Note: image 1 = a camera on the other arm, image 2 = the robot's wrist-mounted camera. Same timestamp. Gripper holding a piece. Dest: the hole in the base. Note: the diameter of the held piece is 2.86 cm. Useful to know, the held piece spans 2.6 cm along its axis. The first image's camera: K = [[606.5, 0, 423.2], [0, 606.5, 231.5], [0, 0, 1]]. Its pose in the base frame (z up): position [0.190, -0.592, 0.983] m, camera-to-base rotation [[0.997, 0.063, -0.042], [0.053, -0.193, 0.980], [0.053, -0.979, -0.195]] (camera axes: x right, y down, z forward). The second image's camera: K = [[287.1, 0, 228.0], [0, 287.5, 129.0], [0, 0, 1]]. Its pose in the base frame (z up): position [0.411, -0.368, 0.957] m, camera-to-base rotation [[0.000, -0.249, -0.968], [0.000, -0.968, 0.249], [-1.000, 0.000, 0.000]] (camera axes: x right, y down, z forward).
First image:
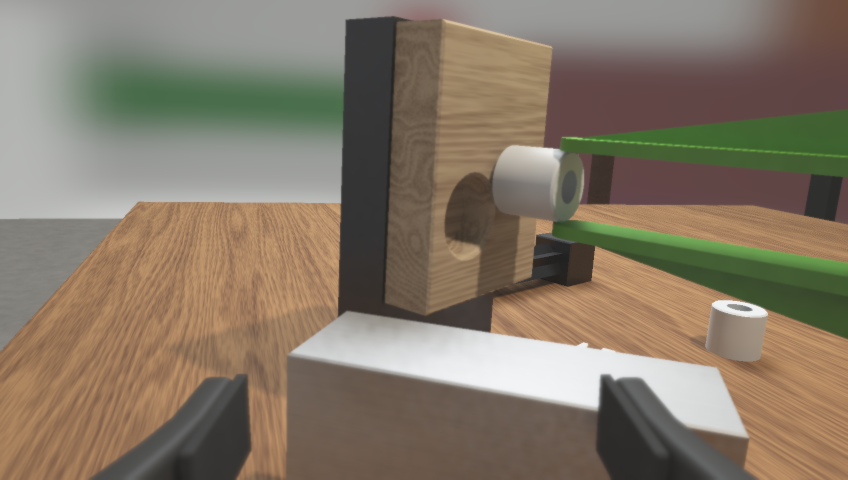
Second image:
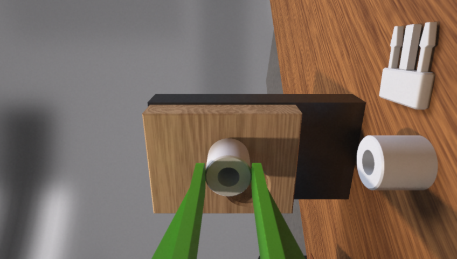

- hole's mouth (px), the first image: (471, 216)
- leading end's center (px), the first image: (510, 179)
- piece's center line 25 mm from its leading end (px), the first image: (565, 186)
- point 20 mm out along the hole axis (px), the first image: (515, 224)
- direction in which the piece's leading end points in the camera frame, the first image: [-0.78, -0.16, 0.61]
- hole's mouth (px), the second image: (247, 186)
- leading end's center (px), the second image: (228, 157)
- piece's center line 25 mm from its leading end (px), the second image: (228, 175)
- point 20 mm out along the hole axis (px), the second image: (248, 203)
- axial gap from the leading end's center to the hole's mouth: 2.0 mm
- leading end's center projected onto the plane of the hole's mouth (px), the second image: (228, 156)
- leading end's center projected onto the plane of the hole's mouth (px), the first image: (506, 179)
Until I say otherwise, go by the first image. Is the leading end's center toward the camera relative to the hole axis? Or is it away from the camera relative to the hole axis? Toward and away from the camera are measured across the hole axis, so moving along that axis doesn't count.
away
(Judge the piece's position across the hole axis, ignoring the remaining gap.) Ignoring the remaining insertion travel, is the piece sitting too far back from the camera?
Yes.
